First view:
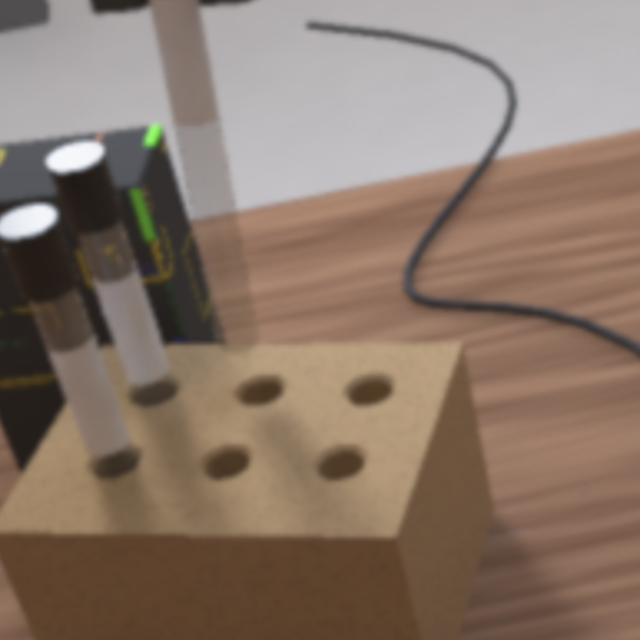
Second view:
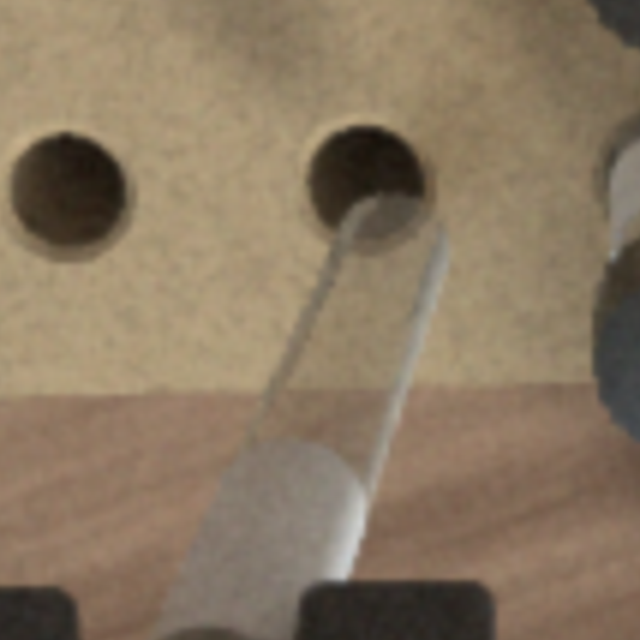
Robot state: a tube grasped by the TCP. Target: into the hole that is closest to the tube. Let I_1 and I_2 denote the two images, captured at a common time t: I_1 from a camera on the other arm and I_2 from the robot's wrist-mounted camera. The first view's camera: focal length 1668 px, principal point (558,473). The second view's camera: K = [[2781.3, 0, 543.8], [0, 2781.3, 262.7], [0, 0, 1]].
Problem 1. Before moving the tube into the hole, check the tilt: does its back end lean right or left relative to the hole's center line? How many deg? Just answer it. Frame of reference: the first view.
5° right

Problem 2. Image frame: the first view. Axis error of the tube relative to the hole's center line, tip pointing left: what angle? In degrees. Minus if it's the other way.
5

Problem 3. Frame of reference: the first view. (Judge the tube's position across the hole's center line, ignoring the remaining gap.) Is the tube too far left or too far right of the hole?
left

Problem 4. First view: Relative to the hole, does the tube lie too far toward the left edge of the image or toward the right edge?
It lies too far toward the left edge.

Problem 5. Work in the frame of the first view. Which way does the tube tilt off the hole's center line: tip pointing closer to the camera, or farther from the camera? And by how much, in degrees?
3° closer

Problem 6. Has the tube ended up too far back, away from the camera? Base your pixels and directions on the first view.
Yes
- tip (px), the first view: (239,344)
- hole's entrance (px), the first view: (260,390)
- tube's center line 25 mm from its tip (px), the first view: (217,232)
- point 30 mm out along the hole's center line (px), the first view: (224,265)
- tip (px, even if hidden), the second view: (394,244)
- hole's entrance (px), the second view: (364,185)
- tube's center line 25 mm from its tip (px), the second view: (348,363)
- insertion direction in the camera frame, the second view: [0.02, -0.23, 0.97]
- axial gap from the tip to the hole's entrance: 9.7 mm
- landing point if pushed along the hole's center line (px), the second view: (404,216)
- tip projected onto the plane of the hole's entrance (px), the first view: (250,382)

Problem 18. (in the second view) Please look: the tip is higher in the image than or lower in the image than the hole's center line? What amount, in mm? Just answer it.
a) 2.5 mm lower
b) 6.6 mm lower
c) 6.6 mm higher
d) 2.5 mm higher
a

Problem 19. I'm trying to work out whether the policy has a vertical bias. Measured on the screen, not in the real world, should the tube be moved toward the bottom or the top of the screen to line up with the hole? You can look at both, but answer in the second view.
Top
